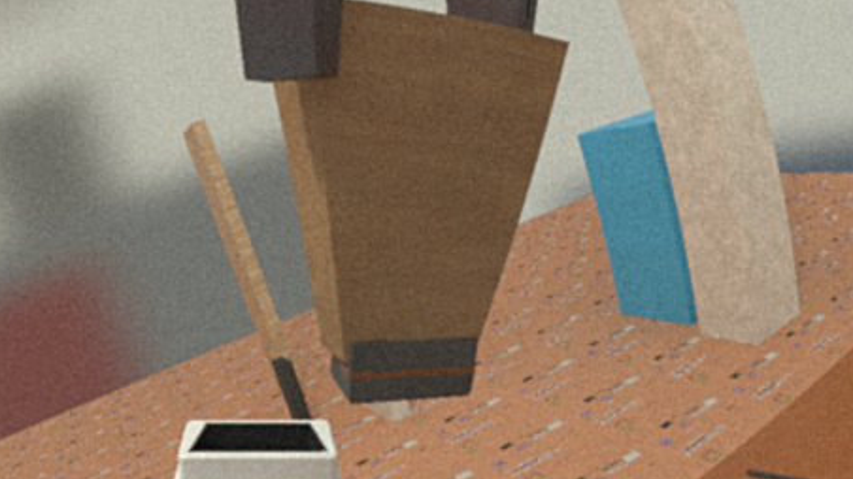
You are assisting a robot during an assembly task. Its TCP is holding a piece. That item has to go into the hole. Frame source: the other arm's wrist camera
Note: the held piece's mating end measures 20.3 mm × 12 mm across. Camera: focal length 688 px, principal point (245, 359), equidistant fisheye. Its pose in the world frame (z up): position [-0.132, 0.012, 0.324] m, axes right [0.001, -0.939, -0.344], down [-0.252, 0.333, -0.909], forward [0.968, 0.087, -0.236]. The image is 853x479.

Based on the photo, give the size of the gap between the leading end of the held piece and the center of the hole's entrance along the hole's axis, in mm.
8.0 mm
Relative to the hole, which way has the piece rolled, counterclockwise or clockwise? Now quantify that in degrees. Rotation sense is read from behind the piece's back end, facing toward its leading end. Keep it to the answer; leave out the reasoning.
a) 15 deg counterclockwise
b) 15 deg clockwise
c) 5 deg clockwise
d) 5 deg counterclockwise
a
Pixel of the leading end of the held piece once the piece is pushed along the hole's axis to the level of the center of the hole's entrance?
(391, 436)
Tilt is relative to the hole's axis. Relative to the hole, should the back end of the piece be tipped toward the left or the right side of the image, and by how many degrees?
Toward the left side, 2 degrees
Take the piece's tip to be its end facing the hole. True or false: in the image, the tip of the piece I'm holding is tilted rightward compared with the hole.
False
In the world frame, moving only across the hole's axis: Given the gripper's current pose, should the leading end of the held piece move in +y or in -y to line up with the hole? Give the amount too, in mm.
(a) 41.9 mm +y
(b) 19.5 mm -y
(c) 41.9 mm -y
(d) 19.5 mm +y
d
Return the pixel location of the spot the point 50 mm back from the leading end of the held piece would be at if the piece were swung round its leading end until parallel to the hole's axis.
(402, 50)
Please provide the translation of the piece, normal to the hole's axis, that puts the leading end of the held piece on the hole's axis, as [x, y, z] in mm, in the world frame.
[1.0, 19.5, 7.0]
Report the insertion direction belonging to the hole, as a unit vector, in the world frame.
[0.02, 0.34, -0.94]
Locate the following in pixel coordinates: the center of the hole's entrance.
(258, 436)
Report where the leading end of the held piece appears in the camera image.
(394, 387)
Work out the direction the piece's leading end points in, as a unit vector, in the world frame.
[0.04, 0.37, -0.93]
